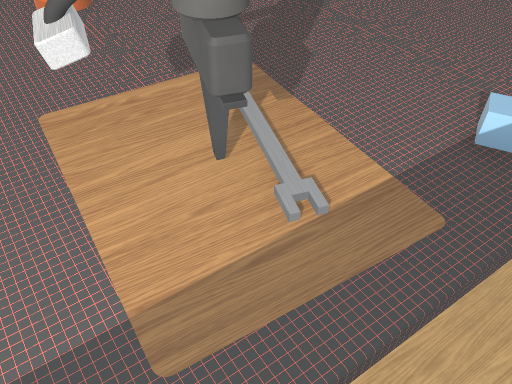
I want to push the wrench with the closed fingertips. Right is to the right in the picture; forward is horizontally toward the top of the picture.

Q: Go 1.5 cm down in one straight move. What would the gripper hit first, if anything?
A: The table
